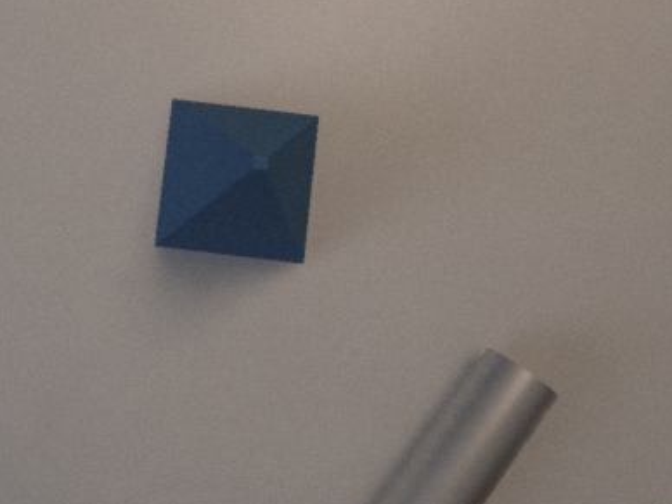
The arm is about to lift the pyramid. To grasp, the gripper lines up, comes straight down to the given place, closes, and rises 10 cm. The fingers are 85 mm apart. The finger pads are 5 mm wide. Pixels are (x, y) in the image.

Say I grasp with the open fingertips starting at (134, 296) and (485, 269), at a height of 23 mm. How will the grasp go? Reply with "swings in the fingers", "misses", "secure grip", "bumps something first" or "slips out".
misses
